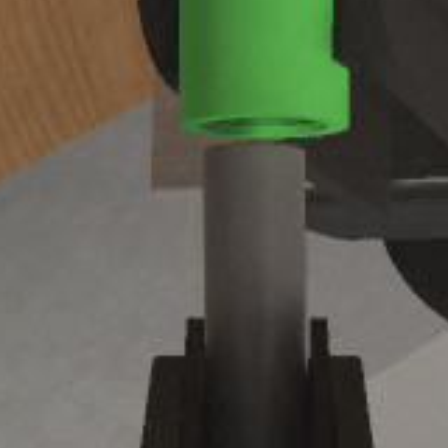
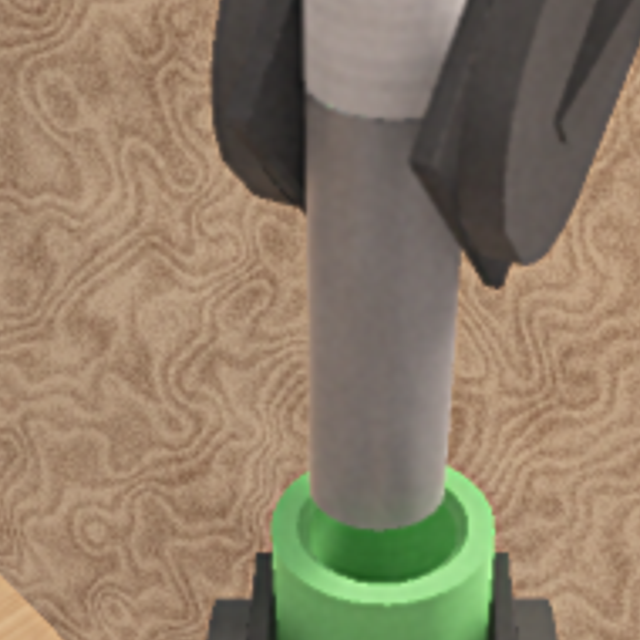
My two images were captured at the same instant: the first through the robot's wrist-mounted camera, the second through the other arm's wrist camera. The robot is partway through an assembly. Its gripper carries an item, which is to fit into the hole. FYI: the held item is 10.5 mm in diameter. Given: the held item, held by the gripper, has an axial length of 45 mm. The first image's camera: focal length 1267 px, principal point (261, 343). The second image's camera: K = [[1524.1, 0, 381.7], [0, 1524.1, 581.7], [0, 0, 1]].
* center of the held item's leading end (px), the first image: (253, 148)
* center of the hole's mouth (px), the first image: (264, 127)
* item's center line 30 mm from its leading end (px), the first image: (256, 441)
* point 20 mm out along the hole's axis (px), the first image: (264, 320)
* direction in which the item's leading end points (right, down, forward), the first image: [-0.01, -1.00, 0.00]
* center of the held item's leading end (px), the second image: (376, 488)
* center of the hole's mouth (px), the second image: (382, 524)
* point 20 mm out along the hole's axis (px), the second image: (383, 309)
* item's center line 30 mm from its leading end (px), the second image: (388, 128)
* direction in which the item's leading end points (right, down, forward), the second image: [-0.03, 0.73, 0.69]
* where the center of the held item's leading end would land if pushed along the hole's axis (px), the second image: (376, 511)
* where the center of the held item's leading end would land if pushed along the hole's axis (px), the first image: (253, 125)
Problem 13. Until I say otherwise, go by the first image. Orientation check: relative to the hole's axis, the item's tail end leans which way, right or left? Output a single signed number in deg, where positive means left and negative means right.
-1
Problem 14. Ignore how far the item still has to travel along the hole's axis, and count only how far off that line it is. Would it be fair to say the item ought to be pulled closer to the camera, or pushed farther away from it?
pushed
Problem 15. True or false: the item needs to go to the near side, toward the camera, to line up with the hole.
False
